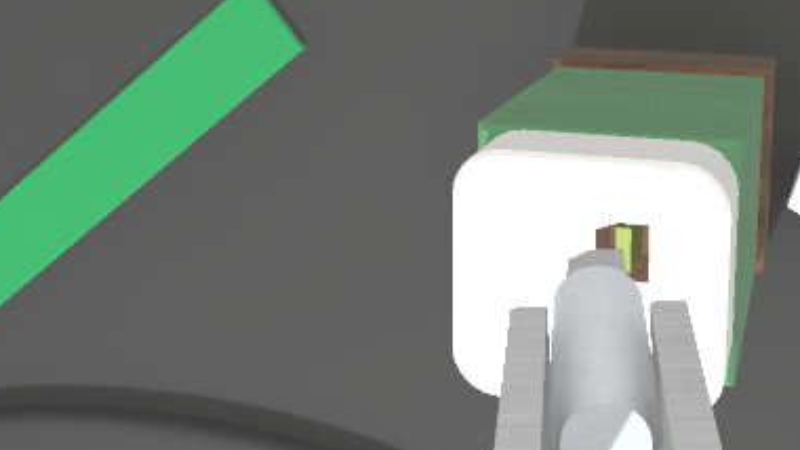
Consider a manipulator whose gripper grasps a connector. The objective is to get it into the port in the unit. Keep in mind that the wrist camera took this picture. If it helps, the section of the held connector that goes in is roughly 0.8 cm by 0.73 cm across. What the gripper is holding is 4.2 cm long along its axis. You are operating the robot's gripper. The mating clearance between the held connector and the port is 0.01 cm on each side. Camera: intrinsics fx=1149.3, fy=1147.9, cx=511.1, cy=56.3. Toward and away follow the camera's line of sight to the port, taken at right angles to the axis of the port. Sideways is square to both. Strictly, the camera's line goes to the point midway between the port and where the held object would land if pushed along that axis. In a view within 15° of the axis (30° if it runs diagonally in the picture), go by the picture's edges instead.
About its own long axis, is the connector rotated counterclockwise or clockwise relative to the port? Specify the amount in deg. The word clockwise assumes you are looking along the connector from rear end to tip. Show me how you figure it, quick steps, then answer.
Across its tip, its midline runs from [568, 279] to [624, 276]
Matched to the port, that would run from [568, 277] to [624, 278]
So it's rolled about 4° counterclockwise
=> 4° counterclockwise
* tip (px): [596, 278]
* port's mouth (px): [622, 251]
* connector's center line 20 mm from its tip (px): [600, 349]
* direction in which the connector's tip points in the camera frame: [0.05, -0.21, 0.98]
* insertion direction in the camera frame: [0.26, -0.15, 0.95]
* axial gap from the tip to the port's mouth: 12.3 mm
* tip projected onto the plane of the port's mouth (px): [613, 248]
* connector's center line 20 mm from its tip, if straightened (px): [562, 336]
